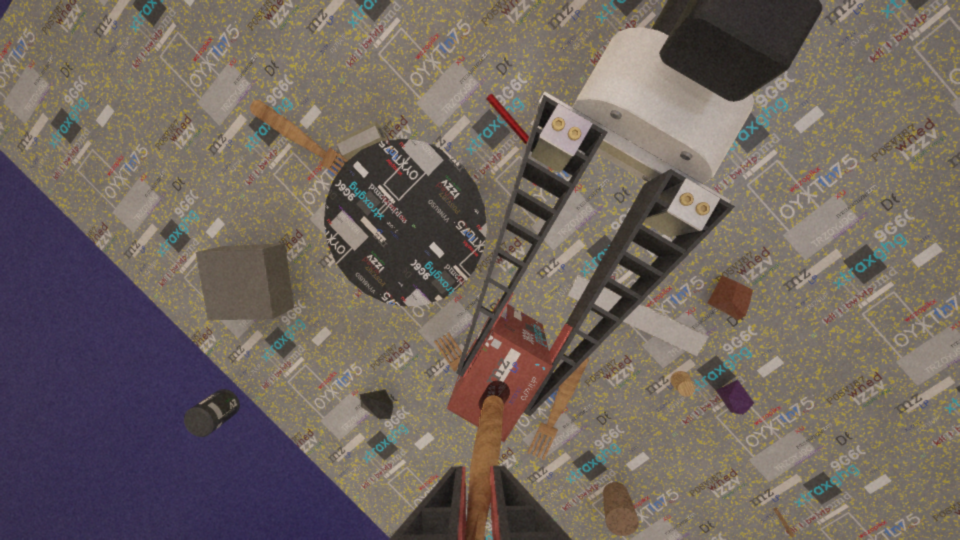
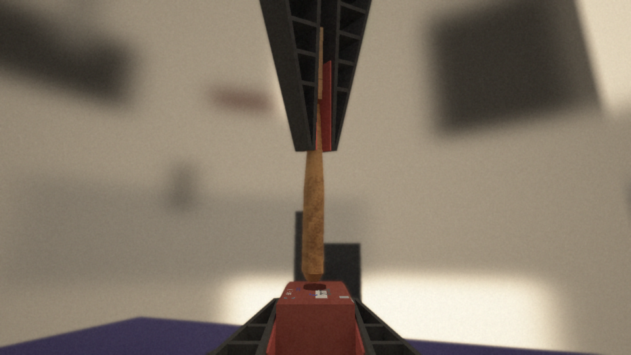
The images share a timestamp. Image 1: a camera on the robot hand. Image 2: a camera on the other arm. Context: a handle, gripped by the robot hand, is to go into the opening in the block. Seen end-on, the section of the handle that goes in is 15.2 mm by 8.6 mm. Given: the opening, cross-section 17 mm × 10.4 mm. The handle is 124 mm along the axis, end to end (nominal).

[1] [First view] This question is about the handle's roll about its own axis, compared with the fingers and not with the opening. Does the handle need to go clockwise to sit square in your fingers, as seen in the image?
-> No
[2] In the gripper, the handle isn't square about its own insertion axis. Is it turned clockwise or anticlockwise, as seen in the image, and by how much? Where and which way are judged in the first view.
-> clockwise, 16°
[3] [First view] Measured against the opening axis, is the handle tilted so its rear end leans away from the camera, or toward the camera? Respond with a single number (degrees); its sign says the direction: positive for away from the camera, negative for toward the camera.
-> -2
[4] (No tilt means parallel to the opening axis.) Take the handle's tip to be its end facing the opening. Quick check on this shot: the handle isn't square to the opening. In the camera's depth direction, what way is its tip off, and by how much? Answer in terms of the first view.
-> Away from the camera, 2°
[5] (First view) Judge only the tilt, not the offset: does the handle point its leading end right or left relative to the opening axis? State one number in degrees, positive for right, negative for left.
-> 0
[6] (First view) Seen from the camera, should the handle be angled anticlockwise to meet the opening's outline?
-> No
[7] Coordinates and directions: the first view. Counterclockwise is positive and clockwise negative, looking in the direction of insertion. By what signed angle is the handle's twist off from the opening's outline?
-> +15°
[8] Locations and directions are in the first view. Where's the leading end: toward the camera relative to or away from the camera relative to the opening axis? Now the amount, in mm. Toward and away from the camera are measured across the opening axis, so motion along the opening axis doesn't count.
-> Away, 4.0 mm
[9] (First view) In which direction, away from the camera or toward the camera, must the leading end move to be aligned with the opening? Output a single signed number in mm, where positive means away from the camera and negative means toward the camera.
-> -4.0
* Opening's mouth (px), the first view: (494, 398)
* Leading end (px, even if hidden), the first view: (491, 408)
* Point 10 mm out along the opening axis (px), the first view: (493, 407)
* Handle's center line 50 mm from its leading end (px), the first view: (483, 469)
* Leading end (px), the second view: (312, 280)
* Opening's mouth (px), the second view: (314, 286)
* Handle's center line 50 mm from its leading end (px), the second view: (313, 175)
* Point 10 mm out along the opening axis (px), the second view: (314, 264)
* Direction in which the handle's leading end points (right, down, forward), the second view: [-0.02, 0.99, -0.14]
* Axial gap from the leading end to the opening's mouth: 2.3 mm
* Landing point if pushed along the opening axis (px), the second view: (312, 285)
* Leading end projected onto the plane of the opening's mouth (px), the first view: (492, 406)
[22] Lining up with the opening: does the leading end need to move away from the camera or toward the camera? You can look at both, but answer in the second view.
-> Toward
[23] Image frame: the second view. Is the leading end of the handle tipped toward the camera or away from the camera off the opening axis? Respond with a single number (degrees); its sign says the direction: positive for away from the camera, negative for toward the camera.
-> 1
